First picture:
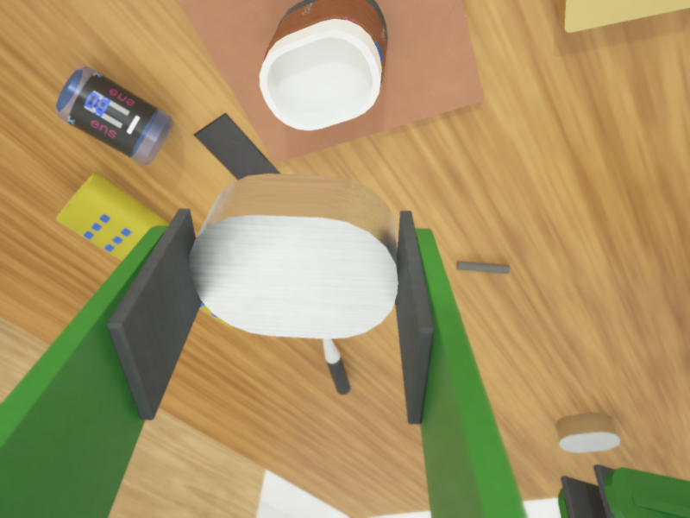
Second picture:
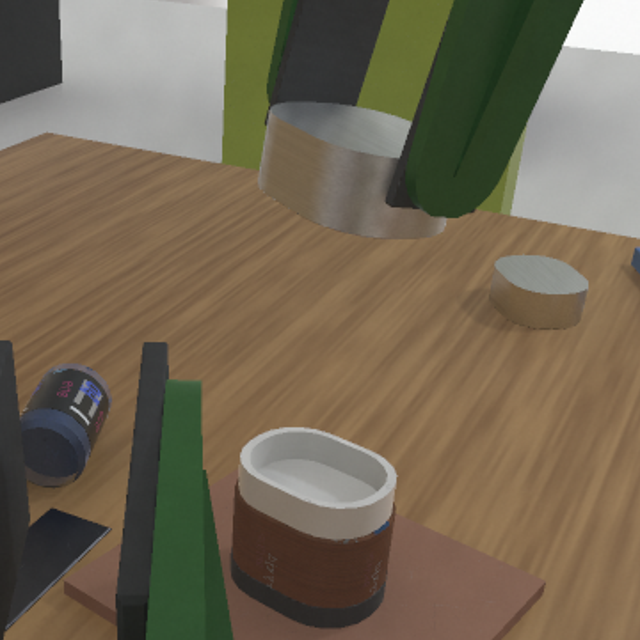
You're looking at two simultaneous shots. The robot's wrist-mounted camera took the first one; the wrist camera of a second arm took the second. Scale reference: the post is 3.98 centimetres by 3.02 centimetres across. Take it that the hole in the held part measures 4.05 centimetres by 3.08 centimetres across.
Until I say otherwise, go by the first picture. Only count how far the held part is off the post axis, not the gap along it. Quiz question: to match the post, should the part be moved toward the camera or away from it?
Toward it

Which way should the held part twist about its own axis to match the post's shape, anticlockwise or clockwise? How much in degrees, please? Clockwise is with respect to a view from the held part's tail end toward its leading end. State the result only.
22° anticlockwise

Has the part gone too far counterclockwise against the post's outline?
No

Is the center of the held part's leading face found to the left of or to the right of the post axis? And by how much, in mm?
6.2 mm right

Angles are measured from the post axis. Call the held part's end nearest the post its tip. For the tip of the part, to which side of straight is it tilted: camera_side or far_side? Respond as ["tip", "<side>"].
["tip", "far_side"]

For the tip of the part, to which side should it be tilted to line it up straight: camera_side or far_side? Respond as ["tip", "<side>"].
["tip", "camera_side"]

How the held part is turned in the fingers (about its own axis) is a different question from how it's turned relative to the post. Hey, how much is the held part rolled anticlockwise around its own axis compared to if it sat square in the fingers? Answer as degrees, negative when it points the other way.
0

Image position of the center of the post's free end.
(319,84)

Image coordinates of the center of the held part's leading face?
(303,237)

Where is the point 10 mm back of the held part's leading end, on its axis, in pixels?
(297,265)

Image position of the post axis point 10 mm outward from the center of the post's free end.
(315,99)

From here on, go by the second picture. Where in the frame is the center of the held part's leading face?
(349,204)

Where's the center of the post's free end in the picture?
(317,465)

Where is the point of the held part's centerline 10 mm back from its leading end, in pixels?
(359,157)

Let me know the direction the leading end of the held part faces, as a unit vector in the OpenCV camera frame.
[-0.13, 0.86, 0.50]

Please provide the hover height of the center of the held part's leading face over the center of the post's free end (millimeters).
69.8

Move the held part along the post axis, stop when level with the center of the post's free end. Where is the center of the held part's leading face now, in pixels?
(321,479)

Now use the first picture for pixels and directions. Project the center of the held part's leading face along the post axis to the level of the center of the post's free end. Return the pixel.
(336,92)

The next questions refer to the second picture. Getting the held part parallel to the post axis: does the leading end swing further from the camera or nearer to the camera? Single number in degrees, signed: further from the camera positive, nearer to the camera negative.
3

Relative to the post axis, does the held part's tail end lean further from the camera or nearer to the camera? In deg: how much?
3° further

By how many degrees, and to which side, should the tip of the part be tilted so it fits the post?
6° to the right

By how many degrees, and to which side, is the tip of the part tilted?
6° to the left
